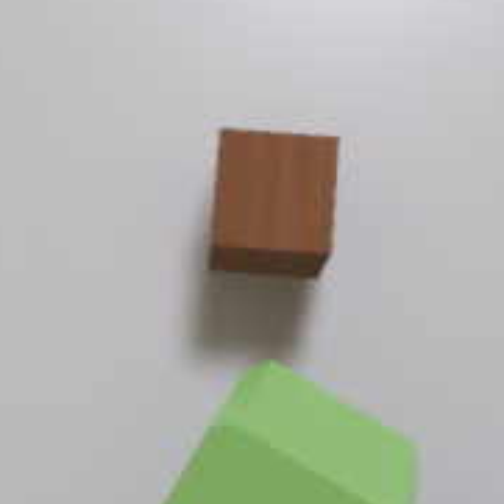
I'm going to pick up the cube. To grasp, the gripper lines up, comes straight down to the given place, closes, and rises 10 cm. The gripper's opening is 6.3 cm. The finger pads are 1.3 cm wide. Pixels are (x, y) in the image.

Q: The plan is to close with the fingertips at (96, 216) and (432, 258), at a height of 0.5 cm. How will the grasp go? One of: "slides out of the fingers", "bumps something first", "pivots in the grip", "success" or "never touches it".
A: success
